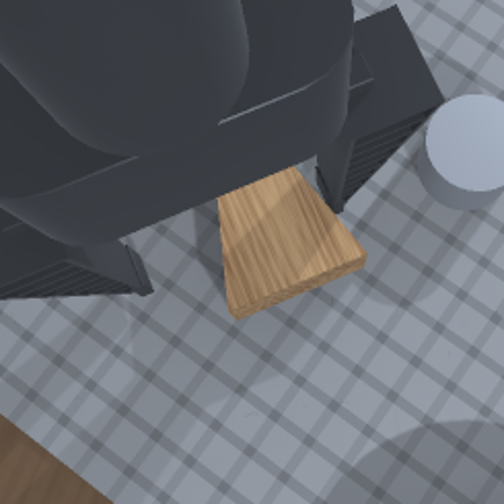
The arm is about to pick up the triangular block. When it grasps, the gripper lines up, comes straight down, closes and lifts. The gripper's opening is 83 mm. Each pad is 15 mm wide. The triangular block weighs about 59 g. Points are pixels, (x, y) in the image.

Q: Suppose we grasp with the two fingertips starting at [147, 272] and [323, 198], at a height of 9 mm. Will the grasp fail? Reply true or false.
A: false
